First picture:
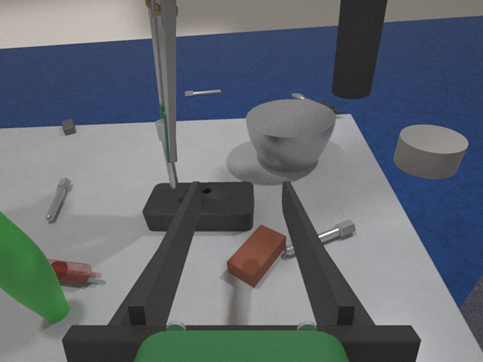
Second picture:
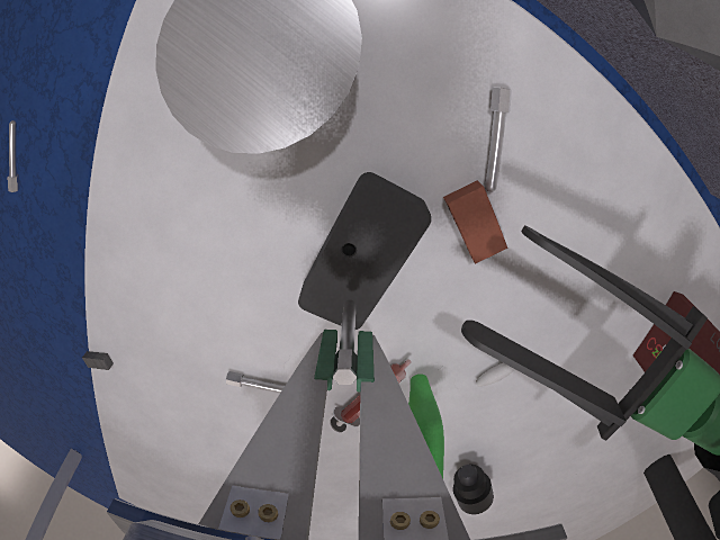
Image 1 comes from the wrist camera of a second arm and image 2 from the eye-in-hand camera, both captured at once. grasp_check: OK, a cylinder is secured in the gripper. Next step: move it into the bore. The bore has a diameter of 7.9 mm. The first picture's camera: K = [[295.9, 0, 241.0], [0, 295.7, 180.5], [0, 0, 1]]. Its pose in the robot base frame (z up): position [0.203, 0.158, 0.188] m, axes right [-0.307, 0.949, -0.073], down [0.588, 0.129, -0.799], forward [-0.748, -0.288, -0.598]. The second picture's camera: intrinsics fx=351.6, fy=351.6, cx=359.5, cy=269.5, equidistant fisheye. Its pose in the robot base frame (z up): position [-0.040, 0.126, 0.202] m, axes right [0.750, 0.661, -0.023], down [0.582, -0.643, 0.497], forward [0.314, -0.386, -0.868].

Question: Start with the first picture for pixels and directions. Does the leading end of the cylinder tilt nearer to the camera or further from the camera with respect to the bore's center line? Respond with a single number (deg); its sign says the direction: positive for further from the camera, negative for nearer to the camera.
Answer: 0
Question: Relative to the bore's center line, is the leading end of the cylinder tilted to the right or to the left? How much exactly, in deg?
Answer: 3° left
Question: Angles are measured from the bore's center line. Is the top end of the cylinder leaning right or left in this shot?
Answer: Right.
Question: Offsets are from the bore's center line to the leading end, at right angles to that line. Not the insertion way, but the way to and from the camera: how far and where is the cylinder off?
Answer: 5 mm too close to the camera
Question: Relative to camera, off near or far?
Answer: Near
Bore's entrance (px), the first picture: [206, 190]
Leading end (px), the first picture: [175, 188]
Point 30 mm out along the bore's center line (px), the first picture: [202, 163]
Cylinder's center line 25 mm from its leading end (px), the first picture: [170, 164]
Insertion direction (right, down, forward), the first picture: [0.07, 0.80, 0.60]
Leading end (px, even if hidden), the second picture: [350, 302]
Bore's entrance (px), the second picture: [348, 250]
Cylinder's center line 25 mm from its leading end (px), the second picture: [348, 327]
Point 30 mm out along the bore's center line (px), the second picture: [345, 276]
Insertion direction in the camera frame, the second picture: [0.02, -0.50, 0.87]
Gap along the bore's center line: 13 mm
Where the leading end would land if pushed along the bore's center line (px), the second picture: [351, 290]
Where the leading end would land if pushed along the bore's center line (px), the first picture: [178, 200]
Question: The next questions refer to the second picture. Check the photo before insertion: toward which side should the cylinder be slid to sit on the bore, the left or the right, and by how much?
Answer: The left, 4 mm
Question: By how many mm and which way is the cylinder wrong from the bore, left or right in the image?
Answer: 4 mm right
